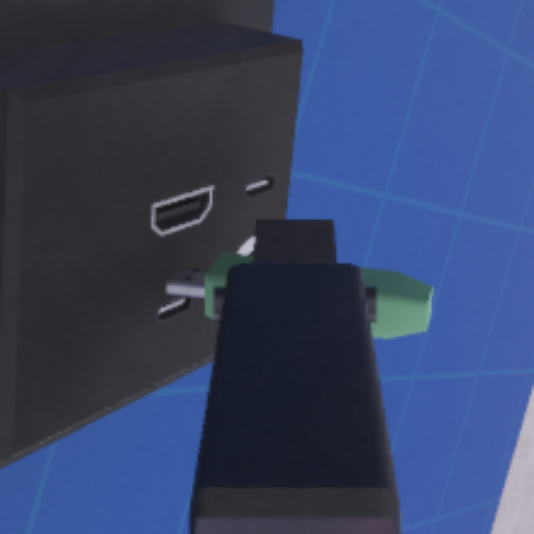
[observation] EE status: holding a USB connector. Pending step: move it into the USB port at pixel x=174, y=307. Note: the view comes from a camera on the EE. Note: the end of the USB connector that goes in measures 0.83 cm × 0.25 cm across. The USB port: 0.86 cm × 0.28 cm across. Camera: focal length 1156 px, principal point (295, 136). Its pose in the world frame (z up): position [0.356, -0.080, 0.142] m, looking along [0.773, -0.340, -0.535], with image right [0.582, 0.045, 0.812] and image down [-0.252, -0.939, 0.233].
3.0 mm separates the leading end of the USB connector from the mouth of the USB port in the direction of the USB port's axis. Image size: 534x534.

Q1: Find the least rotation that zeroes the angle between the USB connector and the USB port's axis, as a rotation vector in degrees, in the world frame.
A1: [2, -23, 0]
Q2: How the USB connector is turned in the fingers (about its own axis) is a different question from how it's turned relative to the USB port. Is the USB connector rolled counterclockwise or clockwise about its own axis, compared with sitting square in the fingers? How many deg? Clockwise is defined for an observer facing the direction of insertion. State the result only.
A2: Clockwise, 7°
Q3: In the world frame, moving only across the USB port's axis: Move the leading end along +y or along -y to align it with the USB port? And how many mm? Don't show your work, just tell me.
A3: -y, 7.9 mm
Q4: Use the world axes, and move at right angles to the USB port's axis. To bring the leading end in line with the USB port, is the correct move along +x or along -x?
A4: +x
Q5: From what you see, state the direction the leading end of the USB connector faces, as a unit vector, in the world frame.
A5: [-0.39, -0.04, -0.92]
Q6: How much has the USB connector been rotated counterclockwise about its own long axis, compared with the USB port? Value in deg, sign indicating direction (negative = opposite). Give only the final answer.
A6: 3
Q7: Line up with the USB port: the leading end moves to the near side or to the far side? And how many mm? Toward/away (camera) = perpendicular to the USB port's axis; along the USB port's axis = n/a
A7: Far side, 7.7 mm
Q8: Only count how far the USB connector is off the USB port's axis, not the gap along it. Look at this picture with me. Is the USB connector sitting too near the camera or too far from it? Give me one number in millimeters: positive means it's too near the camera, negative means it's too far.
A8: +7.7 mm
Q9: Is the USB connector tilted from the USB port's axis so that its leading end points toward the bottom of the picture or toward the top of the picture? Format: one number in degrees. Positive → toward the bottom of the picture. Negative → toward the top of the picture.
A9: 15
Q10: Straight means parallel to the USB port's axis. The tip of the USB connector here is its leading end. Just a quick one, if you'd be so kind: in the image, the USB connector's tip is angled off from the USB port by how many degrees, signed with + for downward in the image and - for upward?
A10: +15°
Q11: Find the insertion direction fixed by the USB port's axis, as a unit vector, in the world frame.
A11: [0.00, 0.00, -1.00]
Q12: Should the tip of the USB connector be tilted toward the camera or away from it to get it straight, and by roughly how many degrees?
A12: Away from the camera, 18°
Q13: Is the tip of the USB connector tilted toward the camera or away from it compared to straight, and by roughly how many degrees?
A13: Toward the camera, 18°
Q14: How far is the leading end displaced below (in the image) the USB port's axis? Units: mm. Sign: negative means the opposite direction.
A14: -4.3
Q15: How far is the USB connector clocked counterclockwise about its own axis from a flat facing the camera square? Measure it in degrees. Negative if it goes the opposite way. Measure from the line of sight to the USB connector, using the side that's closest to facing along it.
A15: 25
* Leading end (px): (173, 279)
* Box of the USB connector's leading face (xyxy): [165, 265, 181, 293]
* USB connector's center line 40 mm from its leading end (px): (410, 306)
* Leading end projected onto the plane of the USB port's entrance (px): (160, 274)
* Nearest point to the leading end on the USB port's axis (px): (187, 312)
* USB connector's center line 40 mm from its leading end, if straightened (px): (376, 359)
